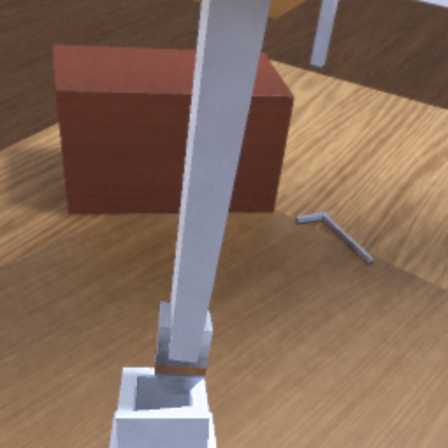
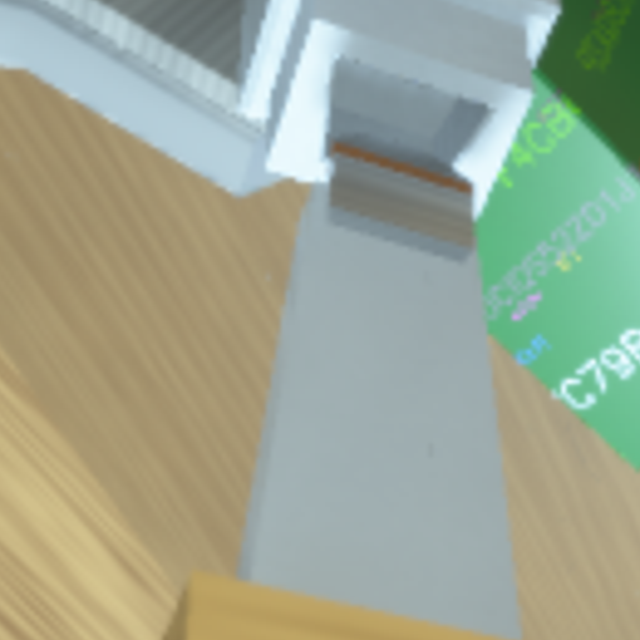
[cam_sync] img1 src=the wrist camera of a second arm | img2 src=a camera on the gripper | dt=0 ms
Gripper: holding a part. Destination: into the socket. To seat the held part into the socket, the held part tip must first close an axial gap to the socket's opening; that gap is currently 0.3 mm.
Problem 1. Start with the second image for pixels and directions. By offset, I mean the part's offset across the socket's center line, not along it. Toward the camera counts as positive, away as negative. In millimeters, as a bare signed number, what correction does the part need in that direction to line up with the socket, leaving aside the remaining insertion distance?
1.3

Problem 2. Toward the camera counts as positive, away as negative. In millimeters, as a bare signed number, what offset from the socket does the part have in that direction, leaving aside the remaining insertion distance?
-1.3

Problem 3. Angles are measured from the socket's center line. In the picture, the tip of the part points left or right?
right

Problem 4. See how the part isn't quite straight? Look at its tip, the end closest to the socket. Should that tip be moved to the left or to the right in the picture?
Left

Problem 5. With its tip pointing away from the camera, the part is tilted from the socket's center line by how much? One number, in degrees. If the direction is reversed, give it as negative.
-7

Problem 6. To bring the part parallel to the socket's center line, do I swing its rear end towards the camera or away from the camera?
Towards

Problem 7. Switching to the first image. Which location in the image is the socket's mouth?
(163, 391)

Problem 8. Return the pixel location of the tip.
(175, 388)

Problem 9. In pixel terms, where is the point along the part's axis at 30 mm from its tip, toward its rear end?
(222, 68)

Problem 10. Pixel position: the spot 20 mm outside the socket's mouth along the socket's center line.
(162, 196)

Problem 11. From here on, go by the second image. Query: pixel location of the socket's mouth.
(397, 131)

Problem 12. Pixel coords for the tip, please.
(389, 155)

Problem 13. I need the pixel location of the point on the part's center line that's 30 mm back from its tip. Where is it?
(376, 587)

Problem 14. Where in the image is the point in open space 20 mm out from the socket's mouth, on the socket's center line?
(405, 372)

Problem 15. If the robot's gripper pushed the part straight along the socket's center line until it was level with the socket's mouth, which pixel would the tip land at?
(389, 152)

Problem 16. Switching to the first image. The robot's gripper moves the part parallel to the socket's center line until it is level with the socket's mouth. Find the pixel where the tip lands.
(175, 391)
